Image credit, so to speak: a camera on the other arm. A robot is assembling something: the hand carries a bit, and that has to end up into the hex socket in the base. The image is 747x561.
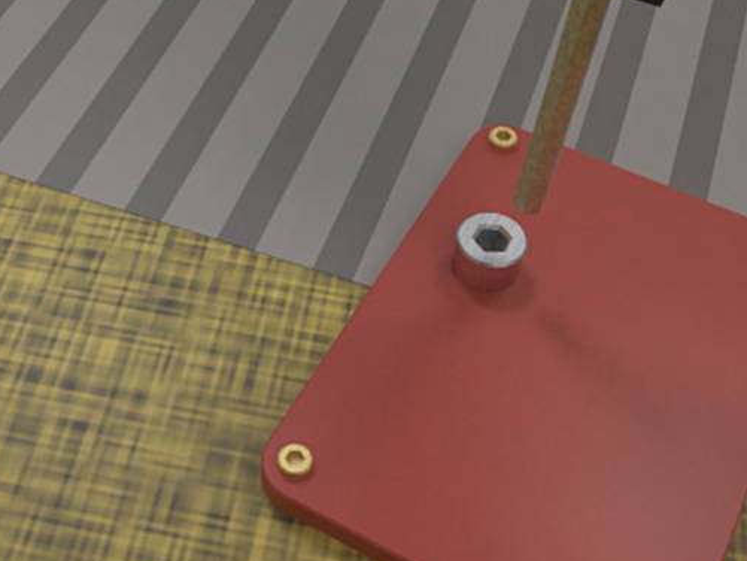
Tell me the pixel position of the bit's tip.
(527, 205)

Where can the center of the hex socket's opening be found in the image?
(492, 238)

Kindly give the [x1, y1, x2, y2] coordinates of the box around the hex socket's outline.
[476, 226, 508, 249]

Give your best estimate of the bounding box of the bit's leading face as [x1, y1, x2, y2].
[511, 195, 542, 215]

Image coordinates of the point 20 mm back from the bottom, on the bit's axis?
(560, 98)

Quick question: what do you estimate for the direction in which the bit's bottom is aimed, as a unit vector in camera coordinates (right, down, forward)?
[-0.04, 0.63, 0.77]

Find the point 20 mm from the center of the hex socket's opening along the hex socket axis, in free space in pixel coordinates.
(518, 148)

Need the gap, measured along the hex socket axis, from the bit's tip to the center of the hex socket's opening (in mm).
9.4

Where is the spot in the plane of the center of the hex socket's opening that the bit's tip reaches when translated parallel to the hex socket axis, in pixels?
(514, 245)

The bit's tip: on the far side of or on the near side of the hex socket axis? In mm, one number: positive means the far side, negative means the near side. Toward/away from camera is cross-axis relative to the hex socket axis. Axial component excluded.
-0.2

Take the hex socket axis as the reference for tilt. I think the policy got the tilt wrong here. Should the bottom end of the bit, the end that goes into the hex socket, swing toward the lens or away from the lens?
away
